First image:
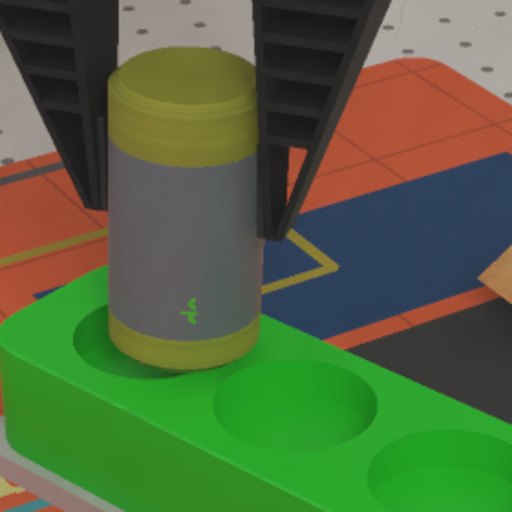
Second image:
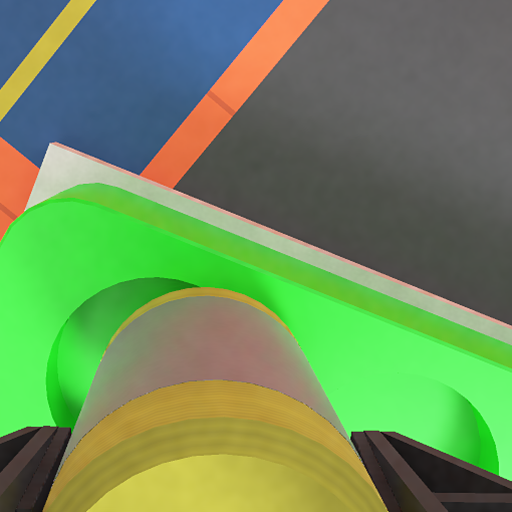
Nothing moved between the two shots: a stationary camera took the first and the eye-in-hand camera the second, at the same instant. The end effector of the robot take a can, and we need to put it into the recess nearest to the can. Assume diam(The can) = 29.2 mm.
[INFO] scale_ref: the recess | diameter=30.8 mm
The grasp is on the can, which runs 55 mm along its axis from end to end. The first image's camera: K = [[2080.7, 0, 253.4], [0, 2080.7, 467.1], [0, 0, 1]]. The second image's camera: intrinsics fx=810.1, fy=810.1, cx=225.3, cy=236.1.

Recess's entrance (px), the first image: [151, 336]
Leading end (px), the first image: [183, 338]
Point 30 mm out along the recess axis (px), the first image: [146, 199]
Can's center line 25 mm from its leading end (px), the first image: [186, 223]
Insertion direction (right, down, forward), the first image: [0.01, 0.81, 0.58]
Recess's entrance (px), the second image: [155, 384]
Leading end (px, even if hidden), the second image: [203, 387]
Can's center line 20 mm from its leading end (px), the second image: [206, 440]
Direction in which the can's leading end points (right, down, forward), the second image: [-0.05, -0.12, 0.99]
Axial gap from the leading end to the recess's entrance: 1 mm
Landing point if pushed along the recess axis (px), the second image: [203, 385]
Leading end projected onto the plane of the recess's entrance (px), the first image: [183, 342]
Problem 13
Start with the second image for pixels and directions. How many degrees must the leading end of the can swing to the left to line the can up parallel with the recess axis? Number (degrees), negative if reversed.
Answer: -1.8
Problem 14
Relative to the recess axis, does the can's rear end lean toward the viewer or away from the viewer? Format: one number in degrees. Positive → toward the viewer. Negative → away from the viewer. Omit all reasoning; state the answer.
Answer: 1.9
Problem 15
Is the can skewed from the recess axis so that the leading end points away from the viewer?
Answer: Yes
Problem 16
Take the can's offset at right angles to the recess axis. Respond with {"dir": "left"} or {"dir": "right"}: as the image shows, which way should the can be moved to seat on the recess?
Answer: {"dir": "left"}
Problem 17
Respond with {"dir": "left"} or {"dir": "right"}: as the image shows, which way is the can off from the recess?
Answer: {"dir": "right"}
